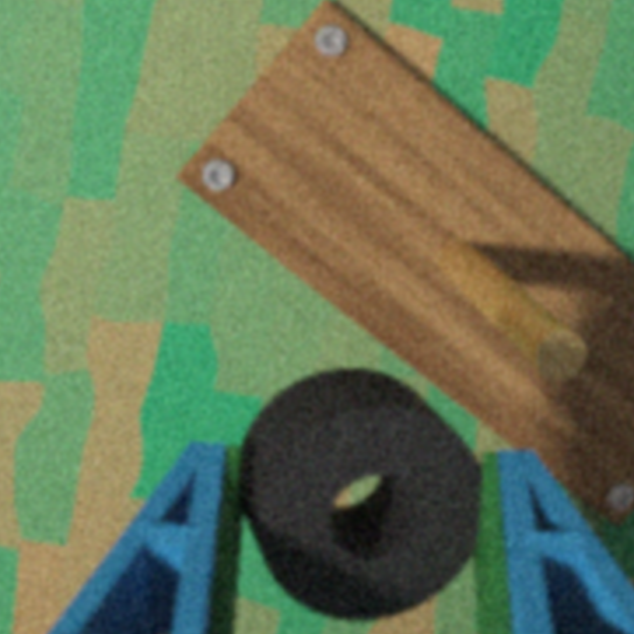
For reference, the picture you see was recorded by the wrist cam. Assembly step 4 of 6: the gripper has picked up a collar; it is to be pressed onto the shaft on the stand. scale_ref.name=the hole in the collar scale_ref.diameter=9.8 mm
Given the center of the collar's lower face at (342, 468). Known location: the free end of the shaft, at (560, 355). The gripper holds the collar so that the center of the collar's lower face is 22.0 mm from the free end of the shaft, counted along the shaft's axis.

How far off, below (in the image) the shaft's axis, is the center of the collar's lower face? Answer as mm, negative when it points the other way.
+6

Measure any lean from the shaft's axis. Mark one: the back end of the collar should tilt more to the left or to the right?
left

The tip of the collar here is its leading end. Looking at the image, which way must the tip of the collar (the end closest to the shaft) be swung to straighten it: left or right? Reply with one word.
right
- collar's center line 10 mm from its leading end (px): (363, 500)
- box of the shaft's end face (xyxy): [535, 329, 585, 380]
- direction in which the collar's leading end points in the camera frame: [-0.22, -0.06, 0.97]
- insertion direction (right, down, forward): [-0.10, -0.05, 0.99]
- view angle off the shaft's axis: 23°
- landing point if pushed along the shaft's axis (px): (322, 410)
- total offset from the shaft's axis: 33 mm
